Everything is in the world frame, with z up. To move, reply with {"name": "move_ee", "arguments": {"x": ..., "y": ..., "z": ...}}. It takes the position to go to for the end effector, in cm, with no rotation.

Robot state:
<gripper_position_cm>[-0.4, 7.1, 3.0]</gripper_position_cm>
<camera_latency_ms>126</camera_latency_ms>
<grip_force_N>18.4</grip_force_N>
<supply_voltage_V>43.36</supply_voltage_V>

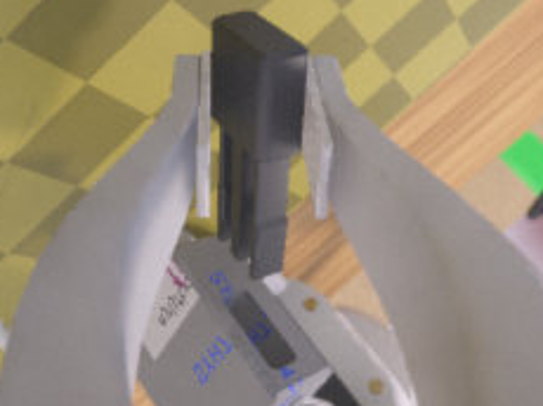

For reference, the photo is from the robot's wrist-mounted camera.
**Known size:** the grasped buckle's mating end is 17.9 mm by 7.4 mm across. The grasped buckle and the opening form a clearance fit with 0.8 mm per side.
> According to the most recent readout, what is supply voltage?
43.36 V
